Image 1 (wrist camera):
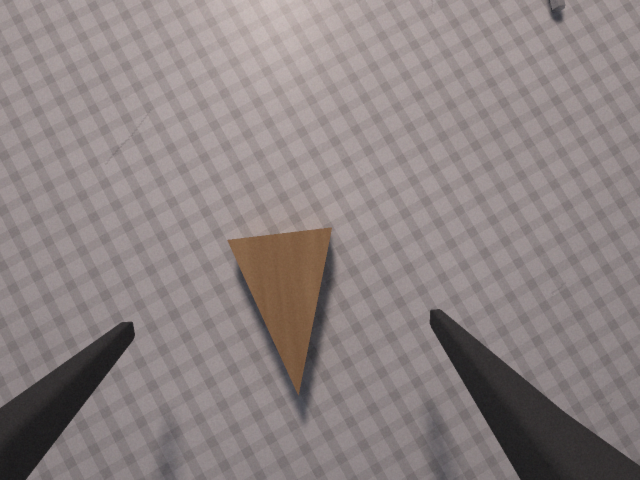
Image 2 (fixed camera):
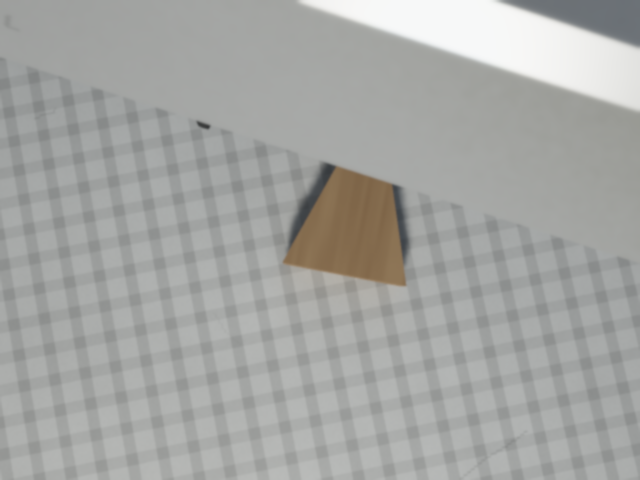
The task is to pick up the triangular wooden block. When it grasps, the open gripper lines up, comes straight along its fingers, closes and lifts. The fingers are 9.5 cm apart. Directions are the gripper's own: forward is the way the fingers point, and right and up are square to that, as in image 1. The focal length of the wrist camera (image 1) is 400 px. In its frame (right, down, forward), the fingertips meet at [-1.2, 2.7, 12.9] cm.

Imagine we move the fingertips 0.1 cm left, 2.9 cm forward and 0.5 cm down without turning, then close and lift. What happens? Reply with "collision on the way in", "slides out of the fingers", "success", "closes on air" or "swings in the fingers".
success

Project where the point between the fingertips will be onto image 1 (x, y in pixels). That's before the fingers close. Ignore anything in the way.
[285, 302]

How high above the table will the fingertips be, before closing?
0.7 cm
